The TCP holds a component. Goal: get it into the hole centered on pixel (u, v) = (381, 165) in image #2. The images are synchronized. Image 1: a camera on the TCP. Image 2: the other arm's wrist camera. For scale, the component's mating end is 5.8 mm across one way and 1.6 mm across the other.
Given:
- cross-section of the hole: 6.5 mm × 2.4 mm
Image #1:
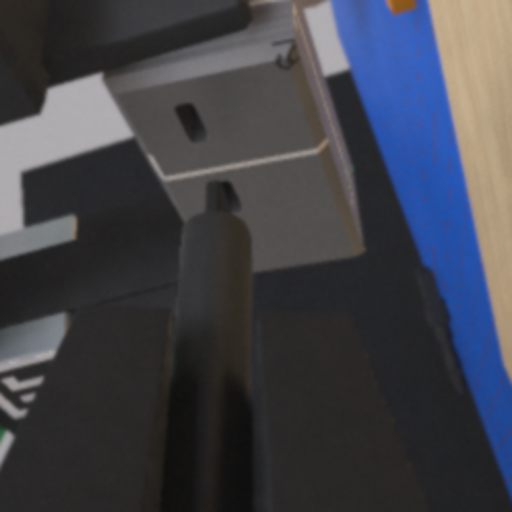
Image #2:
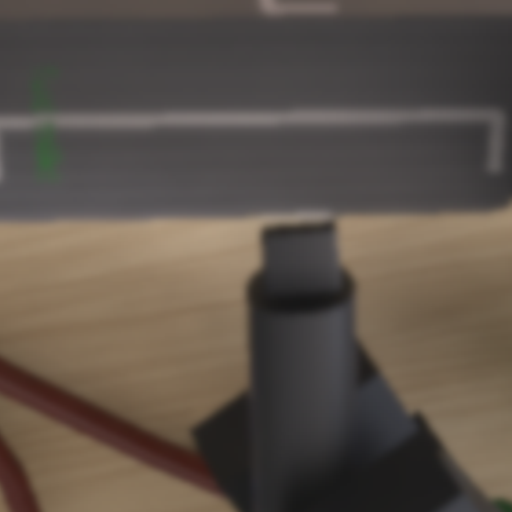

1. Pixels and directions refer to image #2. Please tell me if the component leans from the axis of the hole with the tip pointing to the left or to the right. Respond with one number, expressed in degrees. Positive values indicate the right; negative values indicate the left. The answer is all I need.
-2

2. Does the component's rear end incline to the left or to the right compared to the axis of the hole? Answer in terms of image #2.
right

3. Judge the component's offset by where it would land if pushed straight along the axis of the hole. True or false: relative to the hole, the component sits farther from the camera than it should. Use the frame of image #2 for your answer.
True

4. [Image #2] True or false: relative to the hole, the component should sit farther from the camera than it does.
False

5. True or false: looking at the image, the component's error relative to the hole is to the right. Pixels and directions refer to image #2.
False

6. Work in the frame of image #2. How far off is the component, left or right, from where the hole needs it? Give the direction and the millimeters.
5.9 mm left

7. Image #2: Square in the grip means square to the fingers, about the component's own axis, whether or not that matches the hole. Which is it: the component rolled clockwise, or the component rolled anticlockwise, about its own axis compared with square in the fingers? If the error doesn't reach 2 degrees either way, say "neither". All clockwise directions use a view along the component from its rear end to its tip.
anticlockwise
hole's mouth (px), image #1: (191, 123)
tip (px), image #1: (219, 196)
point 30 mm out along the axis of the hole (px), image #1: (174, 396)
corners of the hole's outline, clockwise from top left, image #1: (172, 106), (192, 101), (210, 139), (191, 143)
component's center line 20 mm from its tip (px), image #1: (212, 374)
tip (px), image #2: (299, 228)
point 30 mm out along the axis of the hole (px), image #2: (368, 491)
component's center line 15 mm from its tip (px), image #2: (303, 390)
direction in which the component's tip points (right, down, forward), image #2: [-0.01, -0.92, -0.40]
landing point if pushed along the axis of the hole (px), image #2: (300, 155)
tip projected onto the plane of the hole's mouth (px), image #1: (220, 152)

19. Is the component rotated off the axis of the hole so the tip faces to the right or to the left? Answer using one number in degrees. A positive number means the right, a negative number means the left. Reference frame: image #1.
1

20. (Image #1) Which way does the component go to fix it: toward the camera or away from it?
Toward the camera, 4.9 mm.

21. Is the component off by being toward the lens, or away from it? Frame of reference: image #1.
Away from the lens, 4.9 mm.
